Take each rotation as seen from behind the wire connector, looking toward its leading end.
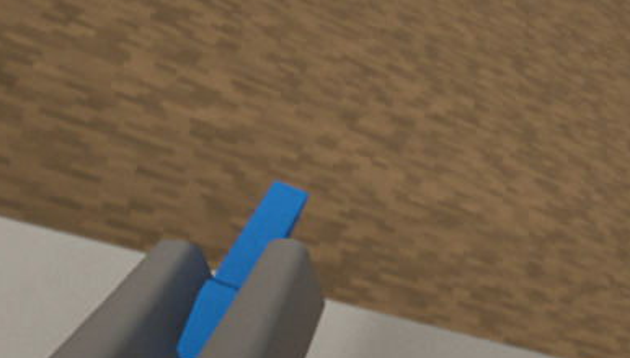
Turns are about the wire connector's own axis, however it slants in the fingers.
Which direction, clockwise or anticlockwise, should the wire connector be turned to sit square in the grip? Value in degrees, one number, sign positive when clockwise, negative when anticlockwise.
-32
